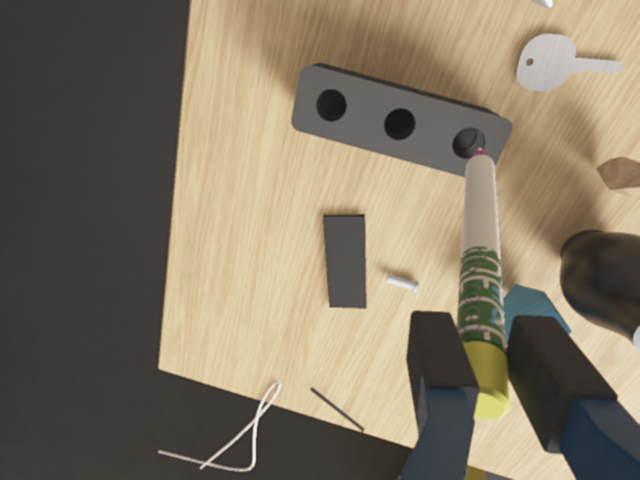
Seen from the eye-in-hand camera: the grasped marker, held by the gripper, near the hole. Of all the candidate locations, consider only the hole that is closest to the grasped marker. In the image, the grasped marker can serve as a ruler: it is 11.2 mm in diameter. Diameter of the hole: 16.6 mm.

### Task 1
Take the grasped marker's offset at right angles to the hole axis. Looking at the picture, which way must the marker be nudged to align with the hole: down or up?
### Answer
Down

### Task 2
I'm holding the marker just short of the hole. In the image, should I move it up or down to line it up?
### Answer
down

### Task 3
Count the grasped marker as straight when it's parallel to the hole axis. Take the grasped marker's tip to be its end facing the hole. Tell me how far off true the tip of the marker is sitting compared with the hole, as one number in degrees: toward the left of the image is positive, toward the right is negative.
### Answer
-11°

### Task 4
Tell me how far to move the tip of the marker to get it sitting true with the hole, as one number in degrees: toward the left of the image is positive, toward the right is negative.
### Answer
11°

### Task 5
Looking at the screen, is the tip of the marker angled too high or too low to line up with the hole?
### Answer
Too high

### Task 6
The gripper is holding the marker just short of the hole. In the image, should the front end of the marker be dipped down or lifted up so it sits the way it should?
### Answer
down
